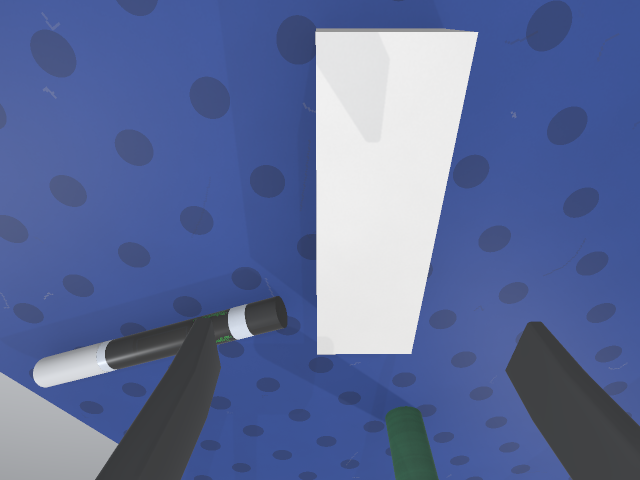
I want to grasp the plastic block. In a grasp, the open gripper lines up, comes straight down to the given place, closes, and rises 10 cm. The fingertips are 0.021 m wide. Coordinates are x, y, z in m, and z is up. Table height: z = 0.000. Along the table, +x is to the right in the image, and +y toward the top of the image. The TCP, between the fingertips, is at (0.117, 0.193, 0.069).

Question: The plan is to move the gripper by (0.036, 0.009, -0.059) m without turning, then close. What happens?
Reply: A finger hits the plastic block on the way in.

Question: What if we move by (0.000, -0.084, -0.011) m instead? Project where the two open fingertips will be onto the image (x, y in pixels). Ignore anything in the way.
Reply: (253, 459) and (446, 460)

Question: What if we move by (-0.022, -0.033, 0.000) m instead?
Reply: (165, 415) and (420, 416)

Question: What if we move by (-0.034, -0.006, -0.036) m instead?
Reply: (149, 281) and (373, 284)

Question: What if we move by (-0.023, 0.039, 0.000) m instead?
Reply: (82, 221) and (465, 227)
